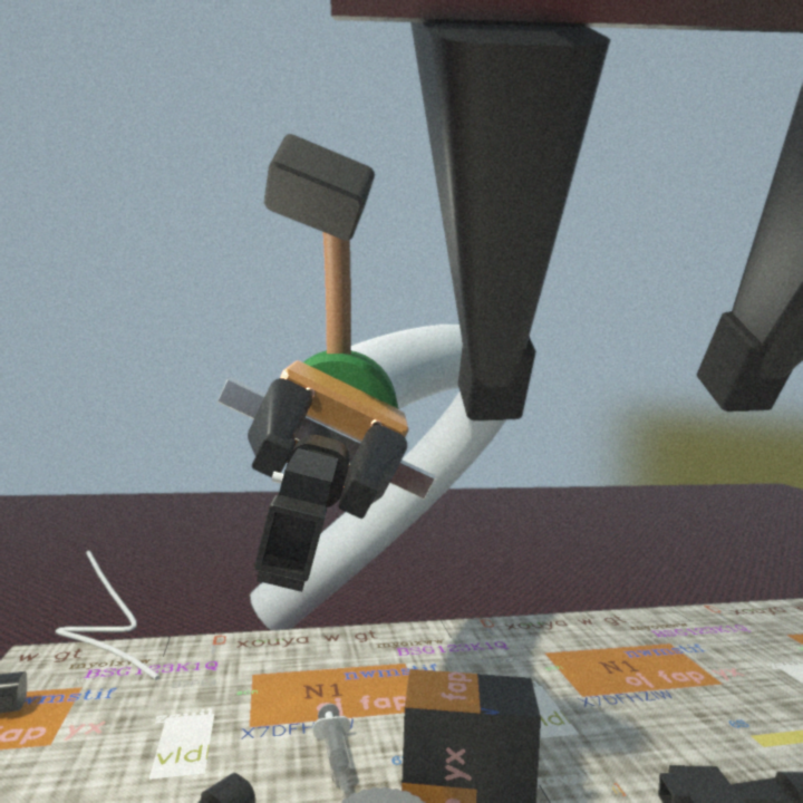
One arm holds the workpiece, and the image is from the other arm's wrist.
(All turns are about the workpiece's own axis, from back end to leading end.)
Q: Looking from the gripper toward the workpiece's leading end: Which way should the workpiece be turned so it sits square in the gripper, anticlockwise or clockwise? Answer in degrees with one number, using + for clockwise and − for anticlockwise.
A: -11

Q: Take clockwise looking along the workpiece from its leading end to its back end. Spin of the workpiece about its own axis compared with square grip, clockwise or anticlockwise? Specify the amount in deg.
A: 11° anticlockwise

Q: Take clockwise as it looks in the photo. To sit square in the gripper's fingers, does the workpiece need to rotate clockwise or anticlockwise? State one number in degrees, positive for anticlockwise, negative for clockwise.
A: -11
